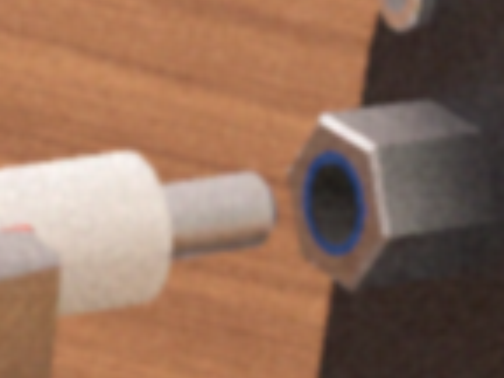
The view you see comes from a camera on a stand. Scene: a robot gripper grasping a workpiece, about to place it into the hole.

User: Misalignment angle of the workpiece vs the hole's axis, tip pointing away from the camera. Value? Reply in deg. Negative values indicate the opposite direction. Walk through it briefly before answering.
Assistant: Tip at [262, 208]
10 mm back along its center line: [144, 226]
If it were straight, that would be at [148, 225]
The difference has a component of 4.3 px further from the camera
At about 7.43 px/mm, that's 4.3 / 7.43 = 0.6 mm
Its rear end leans asin(0.6 / 10) = 3° that way, so its tip points nearer to the camera
Answer: -3
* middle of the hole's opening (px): [333, 203]
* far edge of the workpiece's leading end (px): [249, 210]
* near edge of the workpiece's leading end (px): [275, 206]
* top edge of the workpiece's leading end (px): [259, 182]
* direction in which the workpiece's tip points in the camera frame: [0.91, -0.19, 0.37]
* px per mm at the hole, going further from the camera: 7.8
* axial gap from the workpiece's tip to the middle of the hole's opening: 6.9 mm
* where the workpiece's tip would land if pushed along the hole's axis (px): [338, 197]
